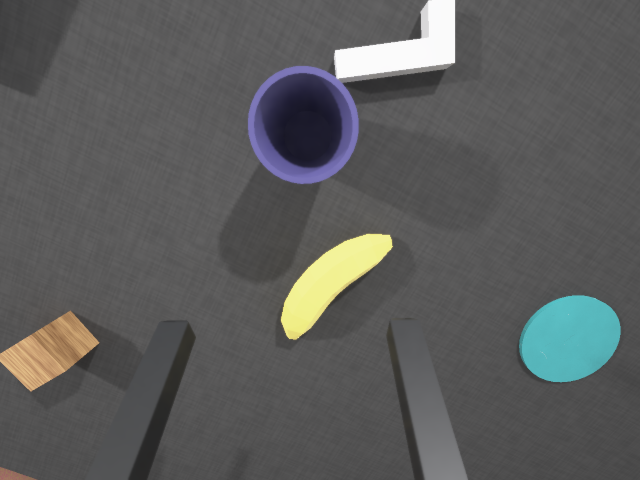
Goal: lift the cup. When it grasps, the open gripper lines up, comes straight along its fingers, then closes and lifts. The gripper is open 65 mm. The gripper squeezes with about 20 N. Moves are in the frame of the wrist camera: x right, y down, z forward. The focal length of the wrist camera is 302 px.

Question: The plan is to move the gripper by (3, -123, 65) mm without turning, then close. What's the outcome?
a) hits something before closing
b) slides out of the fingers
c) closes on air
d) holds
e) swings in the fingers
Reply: b
